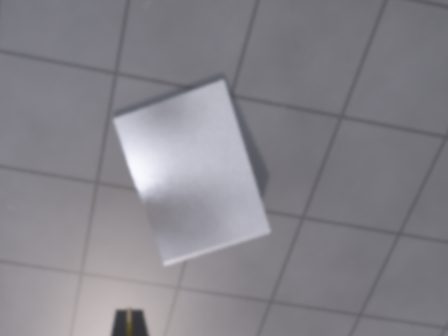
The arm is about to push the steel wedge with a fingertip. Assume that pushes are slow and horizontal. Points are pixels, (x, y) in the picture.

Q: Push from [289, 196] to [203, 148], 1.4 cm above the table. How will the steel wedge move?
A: It slides, and turns counterclockwise by about 25° (seen from above).
